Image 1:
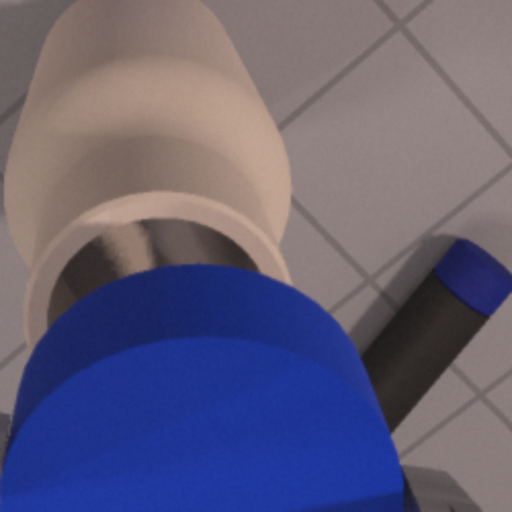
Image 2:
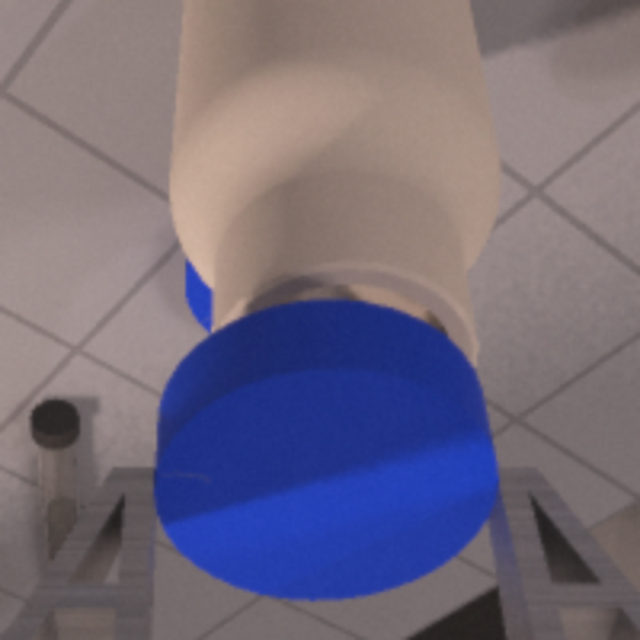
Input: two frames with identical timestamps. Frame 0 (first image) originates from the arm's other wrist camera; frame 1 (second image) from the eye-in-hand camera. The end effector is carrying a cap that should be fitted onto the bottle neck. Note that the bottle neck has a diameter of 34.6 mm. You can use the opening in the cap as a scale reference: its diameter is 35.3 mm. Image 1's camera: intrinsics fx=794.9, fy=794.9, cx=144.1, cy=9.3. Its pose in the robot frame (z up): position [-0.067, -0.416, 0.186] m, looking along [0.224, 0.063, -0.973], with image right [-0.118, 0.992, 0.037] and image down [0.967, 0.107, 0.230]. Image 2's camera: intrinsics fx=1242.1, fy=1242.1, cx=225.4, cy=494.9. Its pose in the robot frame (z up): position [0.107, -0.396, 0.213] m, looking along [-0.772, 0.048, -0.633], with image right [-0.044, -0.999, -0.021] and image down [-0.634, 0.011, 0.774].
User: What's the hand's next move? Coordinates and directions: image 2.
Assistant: Tilt the cap's rear end 3° farther from the camera, pivoting on its leading end. Move the cap 0.32 cm right and 0.32 cm farther from the camera. Then slide it straight on.
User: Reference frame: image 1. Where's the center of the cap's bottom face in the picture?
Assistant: (193, 416)
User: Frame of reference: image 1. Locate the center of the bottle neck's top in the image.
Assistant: (159, 320)
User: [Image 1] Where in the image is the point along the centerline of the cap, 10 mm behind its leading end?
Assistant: (199, 493)
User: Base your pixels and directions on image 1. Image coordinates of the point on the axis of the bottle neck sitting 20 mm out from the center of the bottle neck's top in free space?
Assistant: (170, 440)
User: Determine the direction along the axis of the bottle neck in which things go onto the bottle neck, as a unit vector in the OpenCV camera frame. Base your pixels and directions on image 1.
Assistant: [-0.04, -0.23, 0.97]
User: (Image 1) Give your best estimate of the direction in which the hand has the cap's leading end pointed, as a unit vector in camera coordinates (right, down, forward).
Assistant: [-0.01, -0.27, 0.96]
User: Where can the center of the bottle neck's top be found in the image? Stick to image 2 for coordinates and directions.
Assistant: (343, 368)
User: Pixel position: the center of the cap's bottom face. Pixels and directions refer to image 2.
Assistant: (320, 425)
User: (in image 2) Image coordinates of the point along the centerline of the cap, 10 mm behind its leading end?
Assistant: (324, 485)
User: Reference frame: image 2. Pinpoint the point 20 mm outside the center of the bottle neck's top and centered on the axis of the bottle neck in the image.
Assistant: (349, 486)
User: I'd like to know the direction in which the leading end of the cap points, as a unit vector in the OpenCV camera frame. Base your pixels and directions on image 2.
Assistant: [0.00, -0.74, 0.67]
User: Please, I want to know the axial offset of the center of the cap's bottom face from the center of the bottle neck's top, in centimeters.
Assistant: 1.28 cm
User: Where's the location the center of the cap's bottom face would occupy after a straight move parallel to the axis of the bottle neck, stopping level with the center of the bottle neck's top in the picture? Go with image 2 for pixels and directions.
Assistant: (317, 351)
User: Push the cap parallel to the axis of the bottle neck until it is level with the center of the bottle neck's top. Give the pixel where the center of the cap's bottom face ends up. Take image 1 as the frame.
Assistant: (183, 343)
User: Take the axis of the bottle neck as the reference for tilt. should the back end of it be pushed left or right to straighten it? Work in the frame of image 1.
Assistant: right
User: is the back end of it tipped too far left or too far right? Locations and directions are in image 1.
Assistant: left
